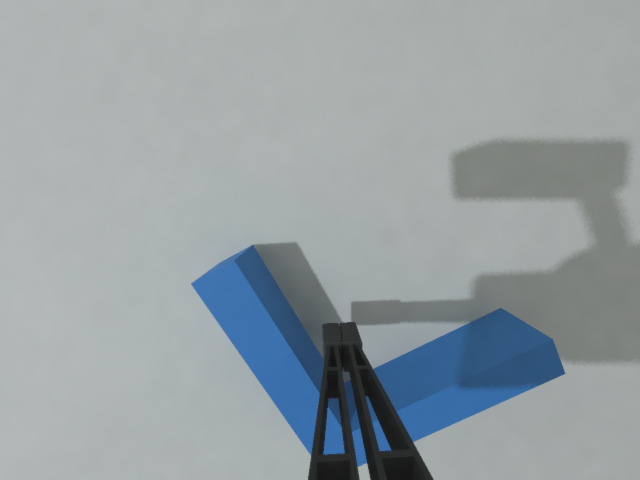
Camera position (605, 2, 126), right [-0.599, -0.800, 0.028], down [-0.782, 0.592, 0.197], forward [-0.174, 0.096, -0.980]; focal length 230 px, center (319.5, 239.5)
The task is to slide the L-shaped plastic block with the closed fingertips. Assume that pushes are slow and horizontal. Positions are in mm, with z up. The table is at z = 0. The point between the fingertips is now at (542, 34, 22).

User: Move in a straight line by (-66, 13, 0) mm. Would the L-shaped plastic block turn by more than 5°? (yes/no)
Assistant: no
